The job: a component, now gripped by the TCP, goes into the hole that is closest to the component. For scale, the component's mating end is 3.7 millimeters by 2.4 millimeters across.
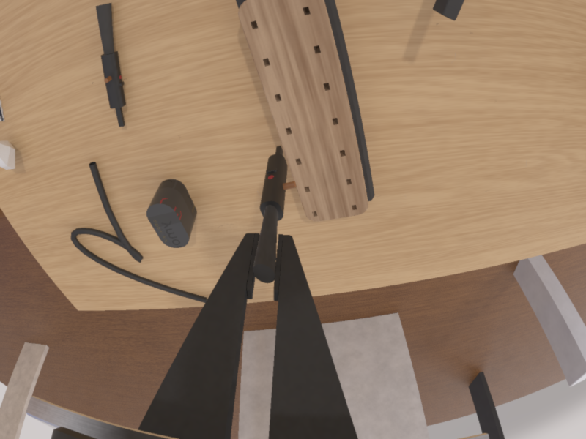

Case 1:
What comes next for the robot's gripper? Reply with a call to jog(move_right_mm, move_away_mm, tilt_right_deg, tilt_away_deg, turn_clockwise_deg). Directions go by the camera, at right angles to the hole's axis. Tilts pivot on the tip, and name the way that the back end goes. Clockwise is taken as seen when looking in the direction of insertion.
jog(2.7, 0.9, -3, -1, 0)

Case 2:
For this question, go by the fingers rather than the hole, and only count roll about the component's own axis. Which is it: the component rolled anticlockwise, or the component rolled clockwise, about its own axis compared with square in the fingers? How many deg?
Unclear from this view: somewhere between 12.0° anticlockwise and 53.0° anticlockwise. I'd look again from closer, or from another side.

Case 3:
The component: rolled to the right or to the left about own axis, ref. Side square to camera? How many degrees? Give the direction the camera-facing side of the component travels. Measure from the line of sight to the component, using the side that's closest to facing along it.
Unclear from this view: somewhere between 33.0° left and 8.0° right. A closer look or another angle would help.
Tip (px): [279, 148]
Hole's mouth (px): [288, 131]
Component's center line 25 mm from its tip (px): [276, 176]
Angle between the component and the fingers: 0.0°
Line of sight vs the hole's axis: 26.3°
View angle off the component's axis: 30.3°
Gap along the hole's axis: 24 mm
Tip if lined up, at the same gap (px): [284, 151]
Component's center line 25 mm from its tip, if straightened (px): [273, 175]
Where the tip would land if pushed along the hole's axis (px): [284, 128]
